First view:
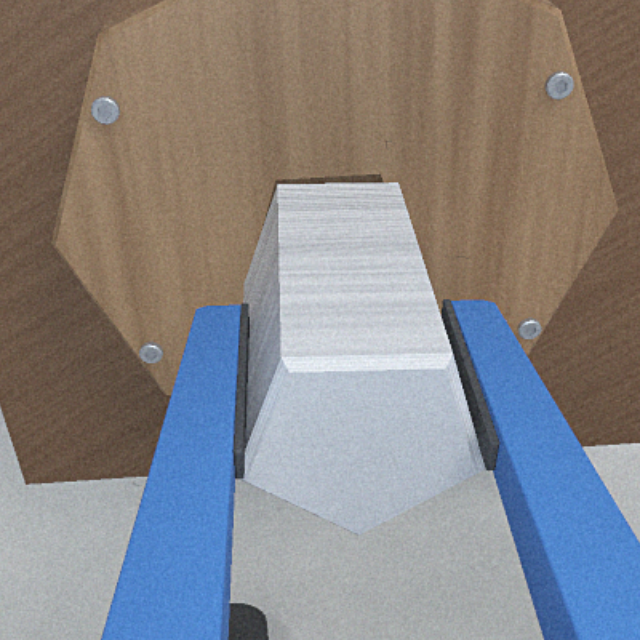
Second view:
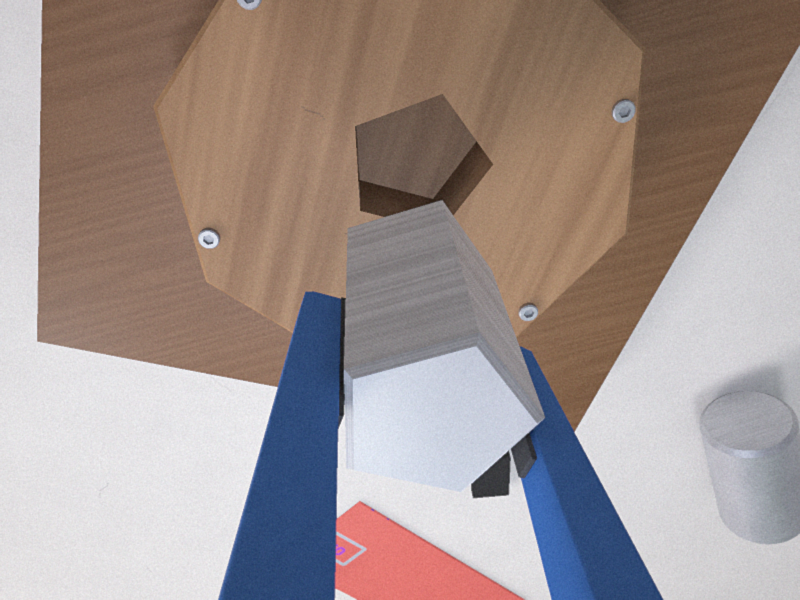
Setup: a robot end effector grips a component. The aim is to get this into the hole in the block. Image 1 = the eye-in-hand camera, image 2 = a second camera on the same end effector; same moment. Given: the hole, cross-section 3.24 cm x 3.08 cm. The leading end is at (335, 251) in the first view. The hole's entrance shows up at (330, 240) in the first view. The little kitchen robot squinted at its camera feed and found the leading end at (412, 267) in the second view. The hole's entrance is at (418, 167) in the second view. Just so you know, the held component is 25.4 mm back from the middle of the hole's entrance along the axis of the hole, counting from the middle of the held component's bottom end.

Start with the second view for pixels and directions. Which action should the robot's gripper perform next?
Roll the component 3° counterclockwise, as seen from its back end. Shift the component 5.1 mm right and 10.9 mm closer to the camera. Then slide it straight in.
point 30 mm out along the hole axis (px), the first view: (342, 327)
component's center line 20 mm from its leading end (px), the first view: (345, 321)
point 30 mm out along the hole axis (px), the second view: (431, 224)
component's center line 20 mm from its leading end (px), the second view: (420, 323)
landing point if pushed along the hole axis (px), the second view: (404, 215)
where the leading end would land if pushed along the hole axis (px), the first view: (326, 185)
